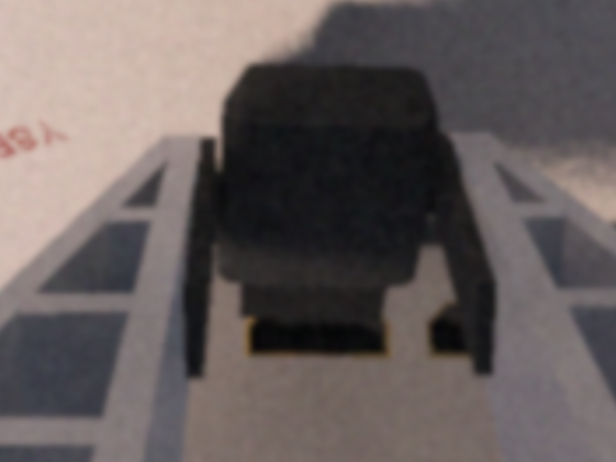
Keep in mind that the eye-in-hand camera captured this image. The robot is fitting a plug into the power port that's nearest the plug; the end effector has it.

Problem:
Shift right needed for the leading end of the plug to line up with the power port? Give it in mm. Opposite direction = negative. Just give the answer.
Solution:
+1.3
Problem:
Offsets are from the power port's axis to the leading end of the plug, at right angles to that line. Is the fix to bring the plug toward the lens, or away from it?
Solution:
Away from the lens, 2.2 mm.
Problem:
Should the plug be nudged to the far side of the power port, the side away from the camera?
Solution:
Yes
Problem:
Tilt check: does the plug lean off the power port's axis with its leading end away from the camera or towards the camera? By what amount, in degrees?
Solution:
Away, 0.5°
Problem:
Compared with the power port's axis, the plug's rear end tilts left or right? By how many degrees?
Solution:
Right, 2.2°
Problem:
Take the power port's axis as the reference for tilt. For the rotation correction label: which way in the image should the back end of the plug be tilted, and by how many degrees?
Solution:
Left, 2.2°
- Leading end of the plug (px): (309, 295)
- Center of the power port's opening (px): (317, 329)
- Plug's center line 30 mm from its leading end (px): (328, 151)
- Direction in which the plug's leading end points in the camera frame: [-0.07, 0.64, 0.77]
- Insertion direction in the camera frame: [-0.03, 0.65, 0.76]
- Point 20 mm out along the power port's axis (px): (323, 243)
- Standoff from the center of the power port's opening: 11.1 mm
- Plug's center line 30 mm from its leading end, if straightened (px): (318, 149)
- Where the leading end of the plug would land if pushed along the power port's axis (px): (307, 341)
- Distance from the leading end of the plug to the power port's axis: 2.6 mm
